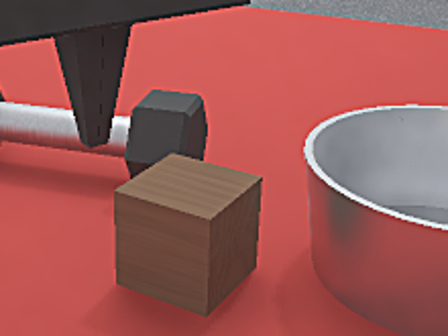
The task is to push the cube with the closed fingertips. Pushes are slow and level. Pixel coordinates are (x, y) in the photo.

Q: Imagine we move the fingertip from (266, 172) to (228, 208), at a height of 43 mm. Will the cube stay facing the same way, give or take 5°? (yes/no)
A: no
